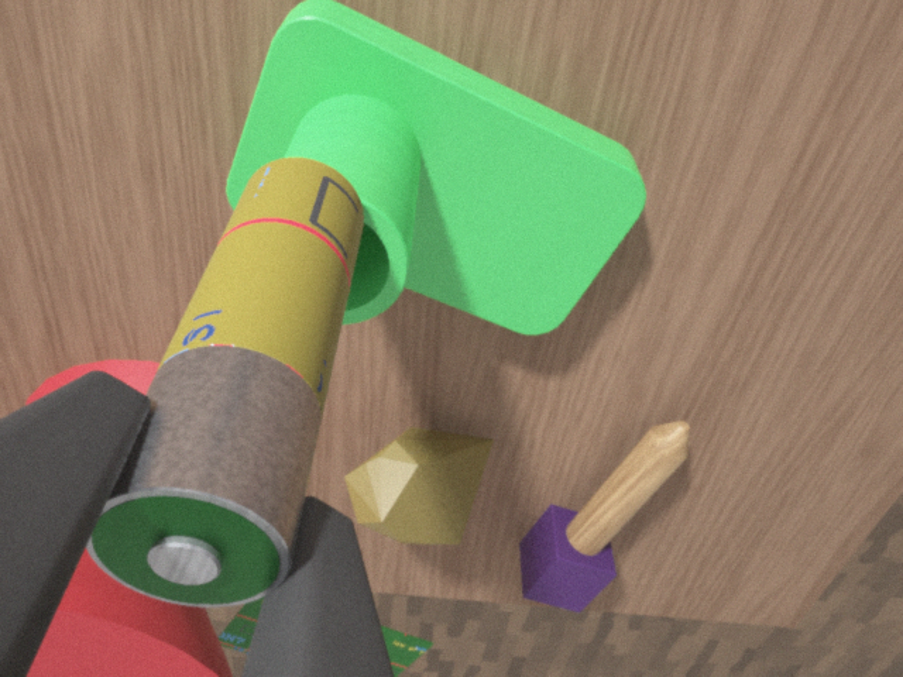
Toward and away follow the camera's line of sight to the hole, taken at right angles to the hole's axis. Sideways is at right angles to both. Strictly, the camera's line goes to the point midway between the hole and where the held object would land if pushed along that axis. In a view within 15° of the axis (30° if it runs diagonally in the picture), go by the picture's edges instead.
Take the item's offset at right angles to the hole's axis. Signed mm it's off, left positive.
7 mm
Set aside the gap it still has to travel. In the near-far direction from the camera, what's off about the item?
It's too near the camera.
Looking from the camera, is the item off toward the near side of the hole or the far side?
Near side
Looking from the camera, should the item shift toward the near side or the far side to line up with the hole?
Far side
